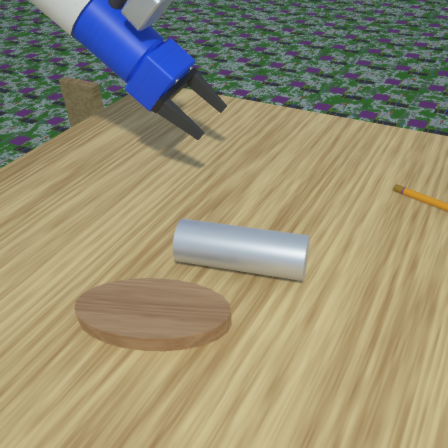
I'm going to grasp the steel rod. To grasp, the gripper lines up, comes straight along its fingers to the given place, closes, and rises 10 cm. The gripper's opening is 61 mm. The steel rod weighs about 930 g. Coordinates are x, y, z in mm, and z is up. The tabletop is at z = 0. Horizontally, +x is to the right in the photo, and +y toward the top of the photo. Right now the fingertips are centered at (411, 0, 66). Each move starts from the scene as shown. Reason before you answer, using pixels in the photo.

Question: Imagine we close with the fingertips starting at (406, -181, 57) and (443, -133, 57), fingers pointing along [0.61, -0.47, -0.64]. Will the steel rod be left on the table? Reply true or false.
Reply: Open fingertips: (202, 242) and (250, 203)
Their height above the table: 57 mm
Way in: clear.
Between the pads: nothing. They close 20 mm to the side of it.
Answer: true

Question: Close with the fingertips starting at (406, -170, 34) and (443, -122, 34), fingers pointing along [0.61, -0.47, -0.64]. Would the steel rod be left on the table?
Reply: Open fingertips: (205, 256) and (250, 218)
Their height above the table: 34 mm
Way in: clear.
The fingers overlap it by 12 mm from their tips.
They meet a corner or a slope.
That's too steep for friction to hold.
Answer: Yes.
